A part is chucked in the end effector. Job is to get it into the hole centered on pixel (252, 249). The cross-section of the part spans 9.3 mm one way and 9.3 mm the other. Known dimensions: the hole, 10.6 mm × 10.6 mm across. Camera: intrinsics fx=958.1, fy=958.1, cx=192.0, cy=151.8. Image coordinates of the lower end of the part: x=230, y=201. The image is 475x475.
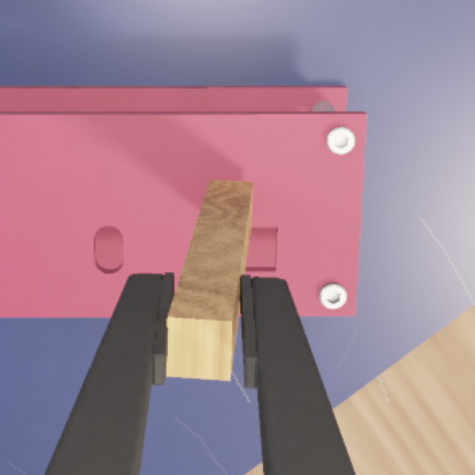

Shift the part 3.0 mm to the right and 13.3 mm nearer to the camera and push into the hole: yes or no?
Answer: No. That move goes the wrong way. Tilt the part's tail end 6° to the right and 3° further from the camera, pivoting on its tip. Shift the part 3.0 mm to the right and 13.3 mm further from the camera. Then guide it straight in.

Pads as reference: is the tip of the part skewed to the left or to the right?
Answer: Right
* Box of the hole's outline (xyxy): [228, 227, 277, 271]
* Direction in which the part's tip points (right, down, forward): [0.10, -0.25, 0.96]
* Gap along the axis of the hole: 3.4 mm
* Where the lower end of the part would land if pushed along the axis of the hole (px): x=229, y=196
